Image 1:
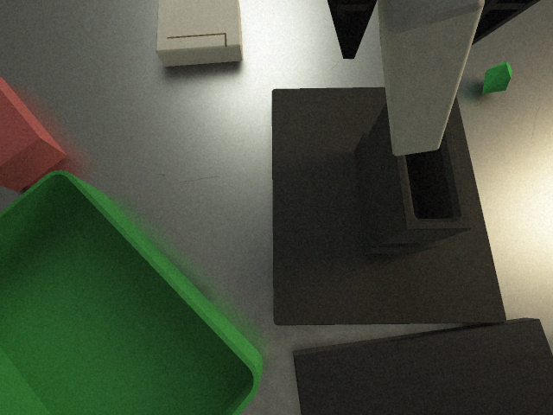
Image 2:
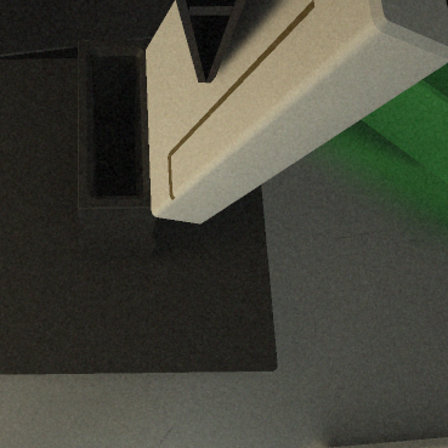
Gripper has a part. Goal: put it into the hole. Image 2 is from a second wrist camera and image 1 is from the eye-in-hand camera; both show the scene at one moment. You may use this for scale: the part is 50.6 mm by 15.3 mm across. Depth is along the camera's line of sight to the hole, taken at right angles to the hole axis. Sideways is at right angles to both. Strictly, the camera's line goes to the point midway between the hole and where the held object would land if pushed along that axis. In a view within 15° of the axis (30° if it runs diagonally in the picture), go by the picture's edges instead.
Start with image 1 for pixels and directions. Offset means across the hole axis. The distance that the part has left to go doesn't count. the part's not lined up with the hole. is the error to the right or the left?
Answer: to the left
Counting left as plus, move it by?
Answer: -22.7 mm
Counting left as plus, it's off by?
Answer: 22.7 mm
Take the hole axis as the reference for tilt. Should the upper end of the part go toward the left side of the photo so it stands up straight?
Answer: No
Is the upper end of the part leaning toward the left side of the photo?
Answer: Yes
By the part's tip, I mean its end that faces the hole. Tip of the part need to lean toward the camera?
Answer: Yes
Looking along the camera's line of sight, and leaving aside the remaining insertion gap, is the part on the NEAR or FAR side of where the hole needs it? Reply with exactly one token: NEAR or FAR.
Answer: FAR
